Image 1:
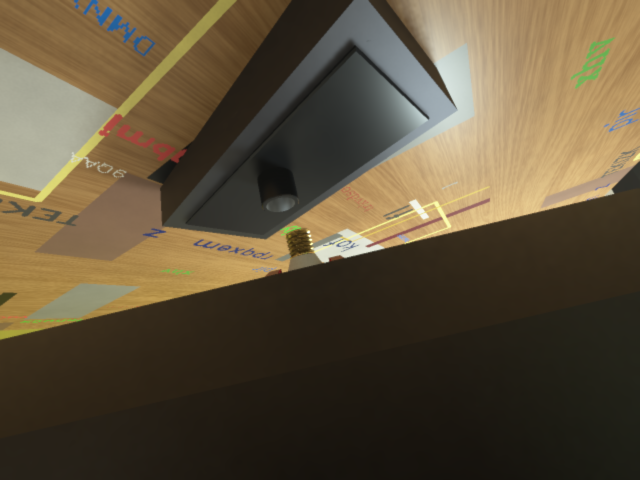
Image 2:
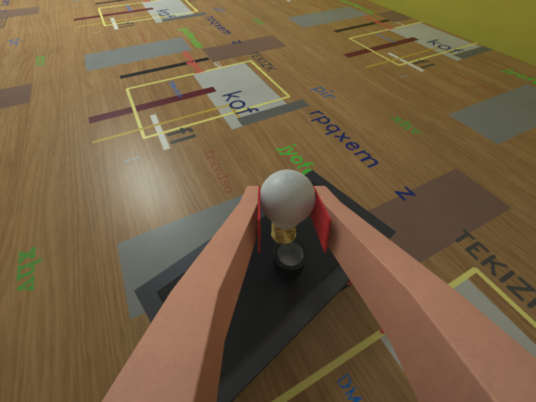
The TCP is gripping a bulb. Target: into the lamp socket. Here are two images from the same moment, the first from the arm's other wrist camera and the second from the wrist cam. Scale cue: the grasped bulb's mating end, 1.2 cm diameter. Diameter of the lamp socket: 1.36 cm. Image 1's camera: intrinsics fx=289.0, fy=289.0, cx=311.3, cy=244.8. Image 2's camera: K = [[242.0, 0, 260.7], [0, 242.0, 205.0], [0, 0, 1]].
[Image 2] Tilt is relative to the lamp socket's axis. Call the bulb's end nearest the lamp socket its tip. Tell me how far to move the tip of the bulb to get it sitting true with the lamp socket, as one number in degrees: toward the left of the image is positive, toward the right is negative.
1.9°
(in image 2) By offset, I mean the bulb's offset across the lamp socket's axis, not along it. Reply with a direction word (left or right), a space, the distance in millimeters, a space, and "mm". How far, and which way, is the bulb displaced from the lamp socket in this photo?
left 5.2 mm
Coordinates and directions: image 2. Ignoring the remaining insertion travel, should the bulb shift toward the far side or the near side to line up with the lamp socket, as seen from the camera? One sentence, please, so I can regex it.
It should shift toward the near side.
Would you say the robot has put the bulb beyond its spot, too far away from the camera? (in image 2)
Yes
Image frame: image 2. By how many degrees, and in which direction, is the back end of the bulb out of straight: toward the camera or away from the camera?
6.4°, away from the camera
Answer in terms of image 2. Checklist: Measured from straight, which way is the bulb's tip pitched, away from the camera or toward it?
The tip is pitched 6.4° toward the camera.
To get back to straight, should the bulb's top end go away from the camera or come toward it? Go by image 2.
Toward
